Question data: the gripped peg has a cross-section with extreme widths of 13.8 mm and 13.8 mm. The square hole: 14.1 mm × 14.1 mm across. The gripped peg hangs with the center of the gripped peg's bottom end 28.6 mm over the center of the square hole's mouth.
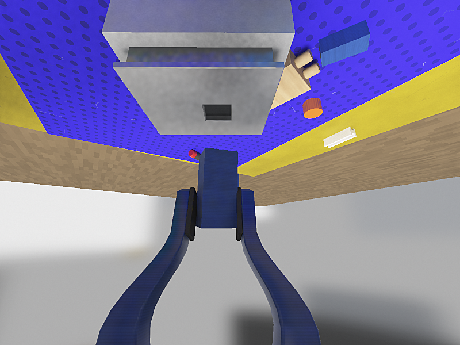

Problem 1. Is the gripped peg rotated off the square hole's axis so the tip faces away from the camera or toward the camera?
Toward
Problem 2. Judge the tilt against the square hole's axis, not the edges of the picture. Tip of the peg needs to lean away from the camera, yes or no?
Yes
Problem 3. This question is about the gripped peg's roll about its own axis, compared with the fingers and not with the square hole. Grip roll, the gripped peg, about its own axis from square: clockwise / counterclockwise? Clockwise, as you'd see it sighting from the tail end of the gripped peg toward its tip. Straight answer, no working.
Clockwise
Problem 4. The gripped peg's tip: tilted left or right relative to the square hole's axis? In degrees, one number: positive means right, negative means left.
0.9
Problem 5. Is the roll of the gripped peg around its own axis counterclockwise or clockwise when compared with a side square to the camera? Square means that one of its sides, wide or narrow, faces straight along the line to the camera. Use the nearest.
Clockwise
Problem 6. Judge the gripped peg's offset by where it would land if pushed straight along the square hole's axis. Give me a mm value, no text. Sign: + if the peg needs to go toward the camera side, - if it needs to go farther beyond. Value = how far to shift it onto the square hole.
-11
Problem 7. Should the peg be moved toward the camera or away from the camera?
away from the camera
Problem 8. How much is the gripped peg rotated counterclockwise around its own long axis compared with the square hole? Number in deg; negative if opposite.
-18.2
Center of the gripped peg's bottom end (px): [217, 154]
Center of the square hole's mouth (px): [217, 113]
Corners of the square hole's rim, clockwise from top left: [202, 104], [230, 104], [230, 120], [206, 120]
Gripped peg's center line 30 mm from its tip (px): [215, 225]
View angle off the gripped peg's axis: 72.8°
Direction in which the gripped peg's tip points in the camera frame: [0.02, -0.98, 0.20]
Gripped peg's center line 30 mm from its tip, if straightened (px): [216, 225]
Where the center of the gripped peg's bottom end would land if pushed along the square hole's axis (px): [218, 99]
